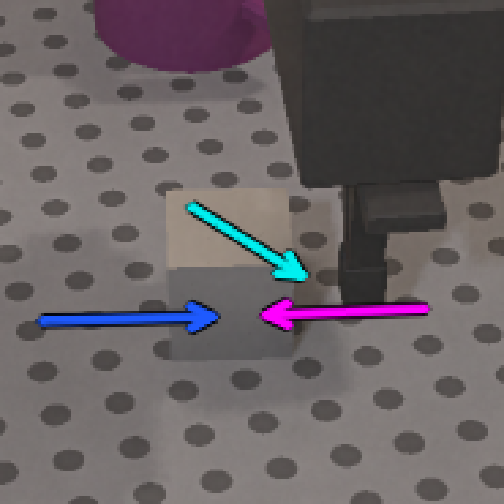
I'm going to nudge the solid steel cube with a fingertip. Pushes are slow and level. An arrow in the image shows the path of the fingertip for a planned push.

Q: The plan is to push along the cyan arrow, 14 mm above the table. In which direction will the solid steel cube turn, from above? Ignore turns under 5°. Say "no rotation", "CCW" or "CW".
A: CW
